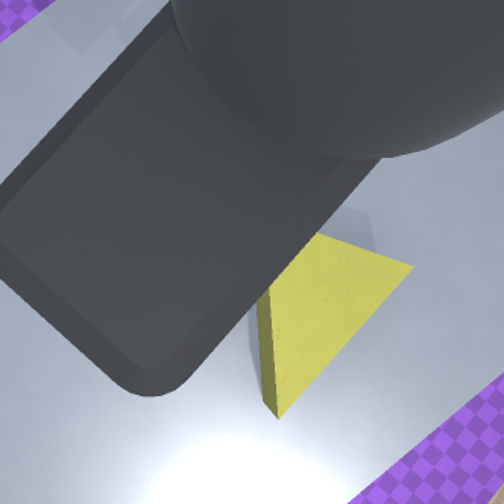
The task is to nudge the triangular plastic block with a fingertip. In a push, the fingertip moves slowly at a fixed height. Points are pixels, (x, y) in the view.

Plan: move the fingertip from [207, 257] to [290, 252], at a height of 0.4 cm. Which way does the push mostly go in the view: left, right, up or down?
right

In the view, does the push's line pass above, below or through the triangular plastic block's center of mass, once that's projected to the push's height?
Above it

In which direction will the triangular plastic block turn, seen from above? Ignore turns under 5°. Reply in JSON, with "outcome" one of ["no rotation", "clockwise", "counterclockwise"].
{"outcome": "clockwise"}
